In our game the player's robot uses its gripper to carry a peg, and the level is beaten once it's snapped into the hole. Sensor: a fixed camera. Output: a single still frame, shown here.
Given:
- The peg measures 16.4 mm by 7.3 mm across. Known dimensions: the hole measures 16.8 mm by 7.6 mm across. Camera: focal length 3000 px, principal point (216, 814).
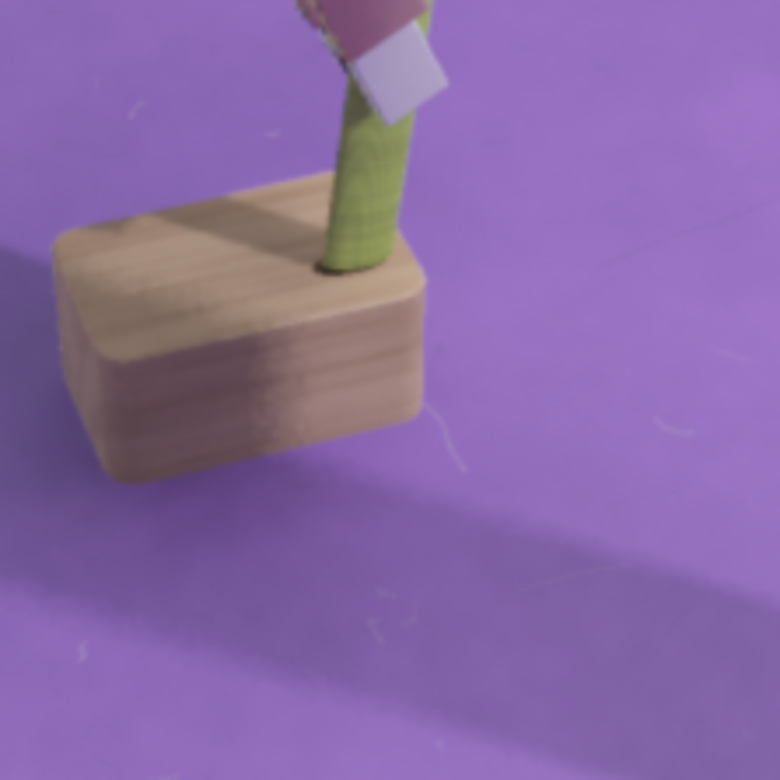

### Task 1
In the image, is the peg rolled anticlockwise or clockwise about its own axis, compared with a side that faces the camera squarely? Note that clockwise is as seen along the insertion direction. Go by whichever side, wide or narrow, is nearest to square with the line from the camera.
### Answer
Anticlockwise

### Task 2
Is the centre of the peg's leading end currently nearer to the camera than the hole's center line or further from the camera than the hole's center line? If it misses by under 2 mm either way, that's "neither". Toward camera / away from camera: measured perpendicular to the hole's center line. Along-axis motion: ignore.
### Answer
neither

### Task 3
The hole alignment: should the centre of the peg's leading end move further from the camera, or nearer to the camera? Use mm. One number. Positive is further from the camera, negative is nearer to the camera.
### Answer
-0.7

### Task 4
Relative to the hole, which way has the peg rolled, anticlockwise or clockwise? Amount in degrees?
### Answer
3 degrees anticlockwise

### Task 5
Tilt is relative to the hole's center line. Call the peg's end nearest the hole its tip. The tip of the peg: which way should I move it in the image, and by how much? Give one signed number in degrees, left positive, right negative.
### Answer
-7°

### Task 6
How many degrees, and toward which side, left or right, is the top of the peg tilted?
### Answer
7 degrees, right

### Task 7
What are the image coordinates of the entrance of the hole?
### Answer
(349, 261)

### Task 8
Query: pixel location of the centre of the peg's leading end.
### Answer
(357, 256)

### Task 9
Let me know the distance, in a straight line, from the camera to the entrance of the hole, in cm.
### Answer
66.1 cm

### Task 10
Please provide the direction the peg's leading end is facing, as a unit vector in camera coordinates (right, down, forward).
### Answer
[-0.08, 0.63, 0.78]

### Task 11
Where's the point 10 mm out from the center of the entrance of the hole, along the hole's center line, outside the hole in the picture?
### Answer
(349, 224)

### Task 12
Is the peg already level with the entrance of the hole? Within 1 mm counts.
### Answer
Yes

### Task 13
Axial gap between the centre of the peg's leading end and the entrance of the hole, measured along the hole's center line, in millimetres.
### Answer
0.9 mm

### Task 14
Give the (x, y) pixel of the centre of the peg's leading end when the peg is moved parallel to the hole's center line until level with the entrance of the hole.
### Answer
(357, 259)
